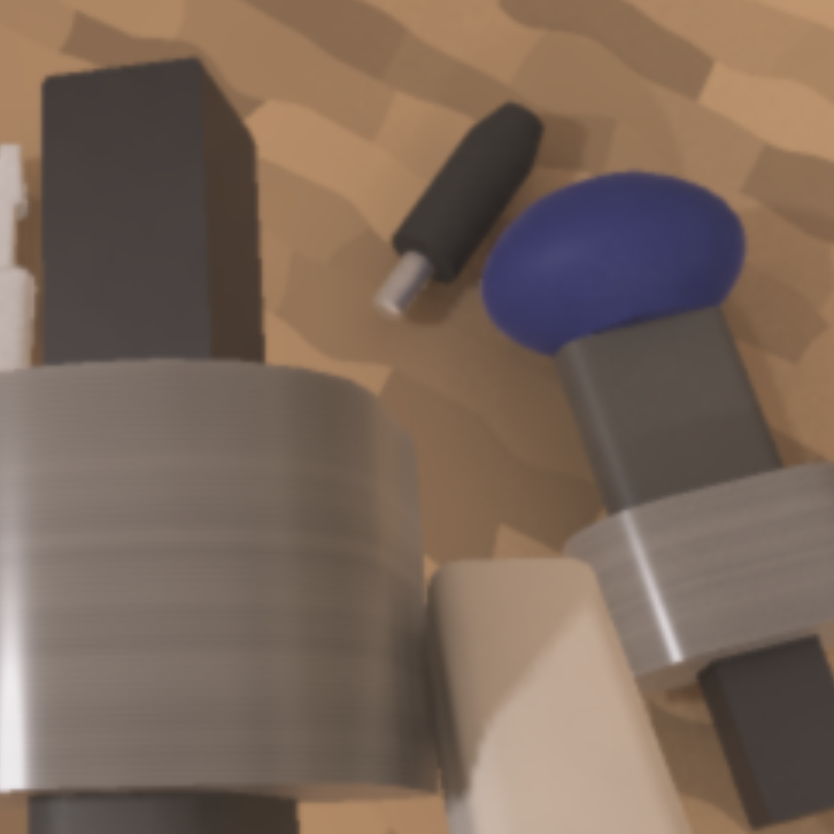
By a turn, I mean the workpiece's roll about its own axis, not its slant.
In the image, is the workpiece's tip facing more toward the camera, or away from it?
away
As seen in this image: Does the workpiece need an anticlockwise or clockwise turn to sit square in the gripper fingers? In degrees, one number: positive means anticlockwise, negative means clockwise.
-15
